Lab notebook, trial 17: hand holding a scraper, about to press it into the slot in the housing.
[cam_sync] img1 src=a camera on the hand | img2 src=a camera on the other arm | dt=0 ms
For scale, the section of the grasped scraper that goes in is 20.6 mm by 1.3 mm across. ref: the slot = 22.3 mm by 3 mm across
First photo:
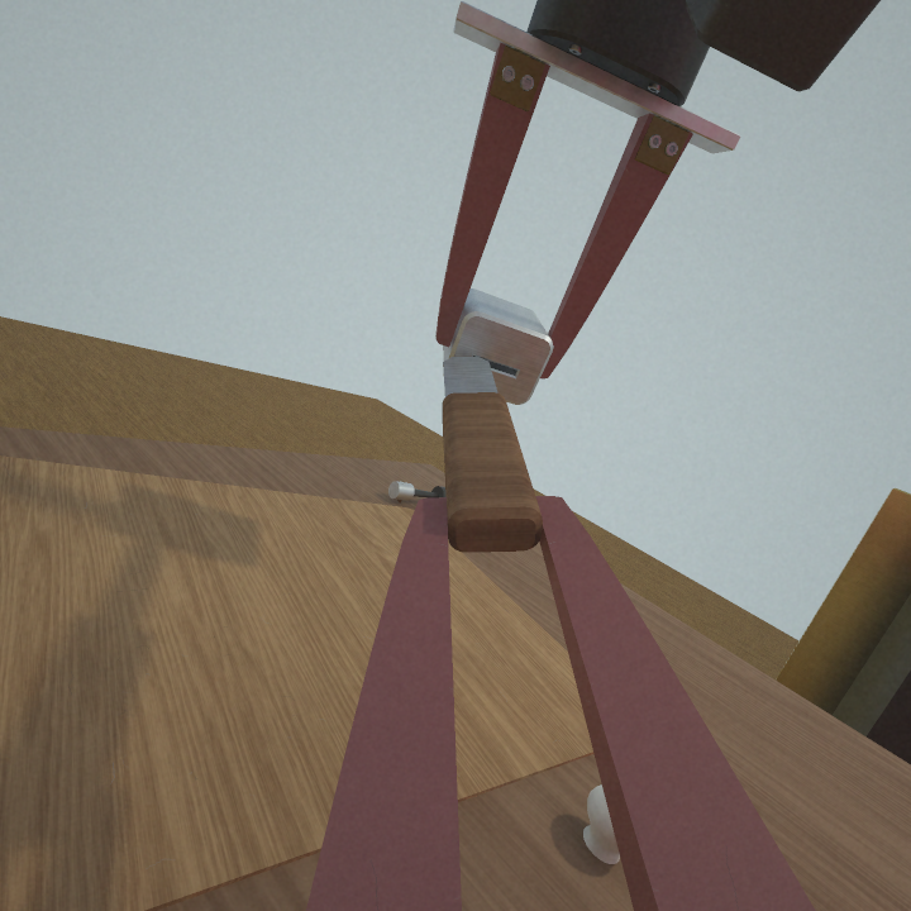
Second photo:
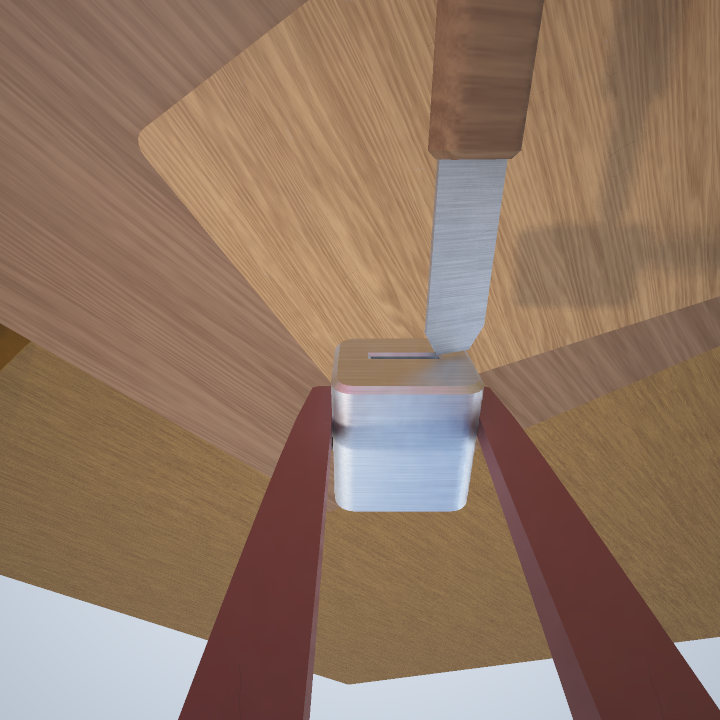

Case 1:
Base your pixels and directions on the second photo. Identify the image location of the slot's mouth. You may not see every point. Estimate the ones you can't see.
(405, 355)
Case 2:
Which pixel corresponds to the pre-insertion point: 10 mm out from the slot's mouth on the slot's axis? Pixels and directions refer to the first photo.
(497, 374)
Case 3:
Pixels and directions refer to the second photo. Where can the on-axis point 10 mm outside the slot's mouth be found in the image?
(406, 327)
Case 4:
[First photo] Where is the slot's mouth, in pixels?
(494, 366)
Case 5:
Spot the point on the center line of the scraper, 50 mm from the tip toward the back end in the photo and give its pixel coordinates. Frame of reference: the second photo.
(470, 184)
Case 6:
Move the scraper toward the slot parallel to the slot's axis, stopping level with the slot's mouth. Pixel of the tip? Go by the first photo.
(464, 356)
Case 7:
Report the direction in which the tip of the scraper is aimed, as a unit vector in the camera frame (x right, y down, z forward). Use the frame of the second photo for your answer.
[0.00, 0.89, 0.45]
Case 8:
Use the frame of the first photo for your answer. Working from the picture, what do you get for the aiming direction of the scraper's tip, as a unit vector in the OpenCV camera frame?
[-0.04, -0.50, 0.87]
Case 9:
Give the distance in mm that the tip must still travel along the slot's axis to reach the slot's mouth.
1.4 mm
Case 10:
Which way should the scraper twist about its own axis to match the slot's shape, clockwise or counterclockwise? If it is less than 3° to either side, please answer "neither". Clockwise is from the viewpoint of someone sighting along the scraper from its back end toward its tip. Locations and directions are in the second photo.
Clockwise
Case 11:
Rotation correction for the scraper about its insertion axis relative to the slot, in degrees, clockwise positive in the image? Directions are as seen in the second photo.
+20
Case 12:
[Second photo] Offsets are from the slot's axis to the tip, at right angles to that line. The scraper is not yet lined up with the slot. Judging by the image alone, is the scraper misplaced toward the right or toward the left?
Toward the right
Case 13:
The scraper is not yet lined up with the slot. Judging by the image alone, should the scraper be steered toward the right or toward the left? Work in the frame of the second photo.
Toward the left
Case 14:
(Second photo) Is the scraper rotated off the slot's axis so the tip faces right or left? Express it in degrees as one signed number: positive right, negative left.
0
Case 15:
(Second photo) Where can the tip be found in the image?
(452, 352)
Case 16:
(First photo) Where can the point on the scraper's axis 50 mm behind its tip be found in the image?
(472, 401)
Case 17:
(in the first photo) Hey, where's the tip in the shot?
(464, 357)
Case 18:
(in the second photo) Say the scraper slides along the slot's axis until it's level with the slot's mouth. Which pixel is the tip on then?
(452, 355)
